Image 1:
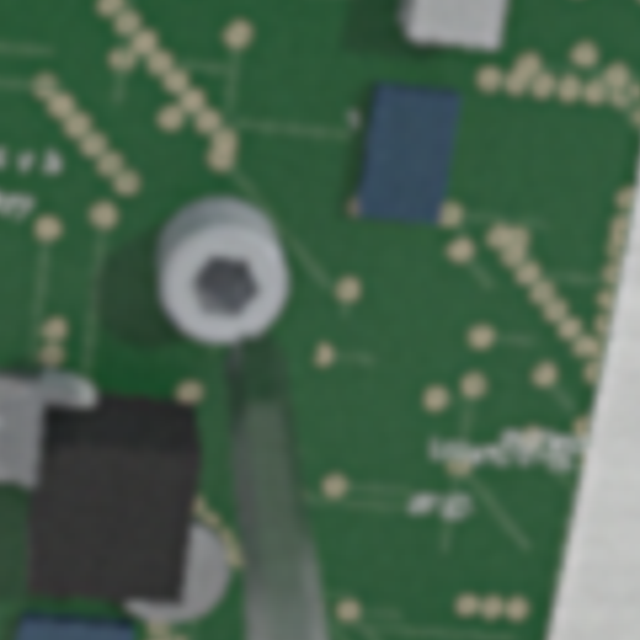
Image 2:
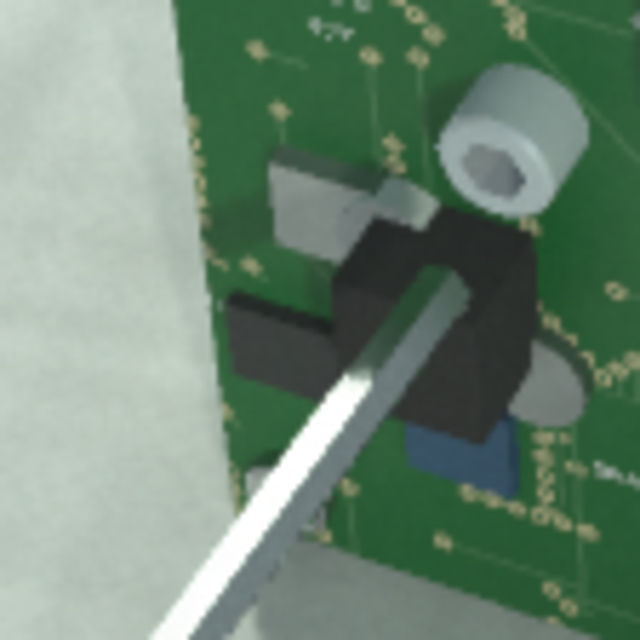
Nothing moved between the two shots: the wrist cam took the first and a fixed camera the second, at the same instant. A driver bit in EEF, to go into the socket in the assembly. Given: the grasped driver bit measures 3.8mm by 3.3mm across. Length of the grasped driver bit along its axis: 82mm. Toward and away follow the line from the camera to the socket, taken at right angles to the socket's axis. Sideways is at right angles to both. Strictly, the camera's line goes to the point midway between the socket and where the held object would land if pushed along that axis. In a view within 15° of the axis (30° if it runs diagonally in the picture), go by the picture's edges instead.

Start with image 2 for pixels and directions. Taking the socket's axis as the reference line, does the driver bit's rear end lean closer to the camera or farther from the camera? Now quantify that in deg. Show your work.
If it were straight, the driver bit would be seen about 52° from end-on
It's seen about 53° from end-on
Its rear end leans 53 - 52 = 1° farther from the camera, so its tip points closer to the camera
=> farther, 1 degree

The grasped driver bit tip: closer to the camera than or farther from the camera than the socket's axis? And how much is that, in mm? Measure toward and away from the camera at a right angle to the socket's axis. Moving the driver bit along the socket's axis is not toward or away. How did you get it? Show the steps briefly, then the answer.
Image 2: tip at (446, 285), socket at (493, 171)
Image 1: tip at (254, 356), socket at (224, 286)
Let g be the gap along the axis, d the offset away from image 2's camera, and s the offset to the right in image 2
s ≈ 1.5 mm
In image 2 it looks 7.2 mm out along the axis: 0.77 g + 0.64 d = 7.2
In image 1 it looks 1.0 mm across the axis (right is positive): -0.7 d + 0.72 s = 1.0
Solving: g = 9.3 mm, d = 0.1 mm
=> farther, 0.1 mm

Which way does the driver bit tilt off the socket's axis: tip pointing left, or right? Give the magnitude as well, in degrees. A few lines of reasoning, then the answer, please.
Tip at (446, 285)
20 mm back along its center line: (282, 511)
If it were straight, that would be at (294, 515)
The difference has a component of 12.1 px left
At about 17.58 px/mm, that's 12.1 / 17.58 = 0.7 mm
Its rear end leans asin(0.7 / 20) = 2° that way, so its tip points right
=> right, 2 degrees
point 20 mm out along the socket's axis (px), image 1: (250, 415)
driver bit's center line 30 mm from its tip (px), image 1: (281, 585)
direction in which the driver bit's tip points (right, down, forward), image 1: [-0.02, -0.38, 0.92]
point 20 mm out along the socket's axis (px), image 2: (346, 391)
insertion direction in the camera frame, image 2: [0.47, -0.57, 0.67]
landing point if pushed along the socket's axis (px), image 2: (512, 186)
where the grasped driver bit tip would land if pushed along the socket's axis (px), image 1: (242, 299)

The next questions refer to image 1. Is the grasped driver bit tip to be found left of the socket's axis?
no
